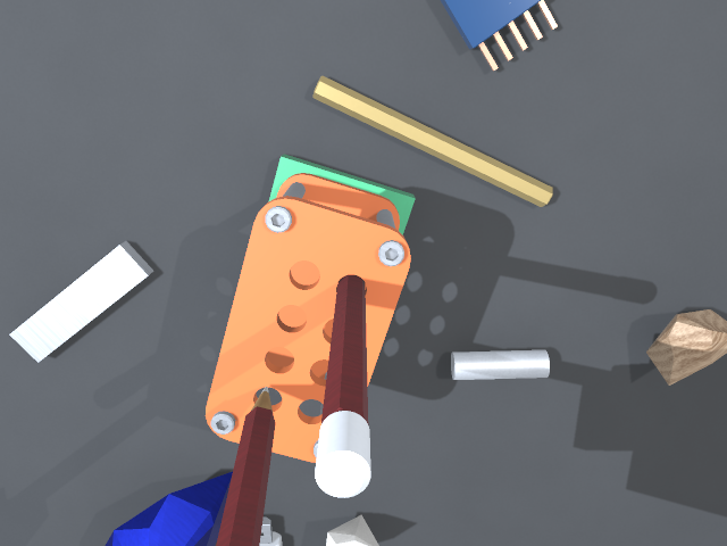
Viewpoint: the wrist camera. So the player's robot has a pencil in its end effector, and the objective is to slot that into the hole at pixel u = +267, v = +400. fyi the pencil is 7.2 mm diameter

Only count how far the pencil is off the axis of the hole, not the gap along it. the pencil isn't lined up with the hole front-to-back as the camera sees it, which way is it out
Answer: forward, toward the camera

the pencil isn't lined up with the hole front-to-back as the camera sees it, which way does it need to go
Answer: back, away from the camera

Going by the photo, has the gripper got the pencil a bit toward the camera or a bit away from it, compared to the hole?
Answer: A bit toward the camera, 4.2 mm.

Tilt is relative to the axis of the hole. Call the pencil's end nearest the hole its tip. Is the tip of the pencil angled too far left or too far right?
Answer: Too far left

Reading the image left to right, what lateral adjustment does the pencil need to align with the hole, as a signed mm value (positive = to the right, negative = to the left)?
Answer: +1.3 mm
